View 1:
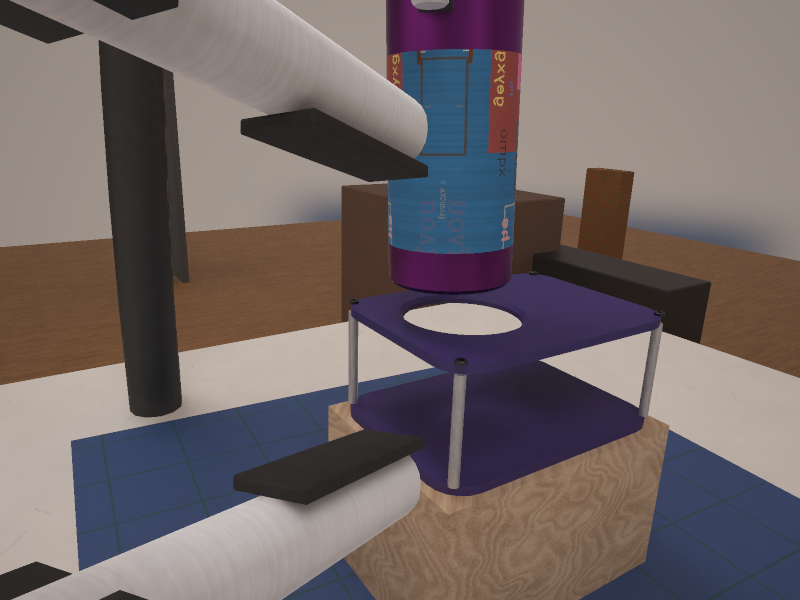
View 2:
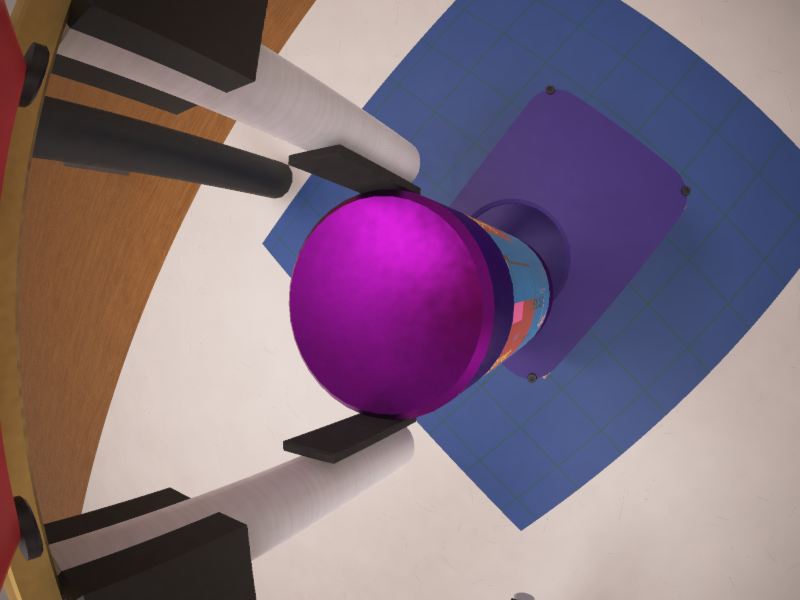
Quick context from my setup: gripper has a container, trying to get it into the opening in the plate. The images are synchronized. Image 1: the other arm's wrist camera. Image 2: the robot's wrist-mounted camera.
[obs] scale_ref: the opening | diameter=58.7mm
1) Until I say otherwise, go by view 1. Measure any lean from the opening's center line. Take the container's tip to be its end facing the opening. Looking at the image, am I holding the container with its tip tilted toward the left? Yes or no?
No
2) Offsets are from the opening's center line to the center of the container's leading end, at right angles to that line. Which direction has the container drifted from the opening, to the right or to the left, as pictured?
It has drifted to the left.
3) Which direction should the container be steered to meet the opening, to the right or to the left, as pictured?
It should be steered to the right.
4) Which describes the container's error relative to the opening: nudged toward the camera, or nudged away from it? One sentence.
It's nudged toward the camera.
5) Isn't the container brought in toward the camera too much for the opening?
Yes
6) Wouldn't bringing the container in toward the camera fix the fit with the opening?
No
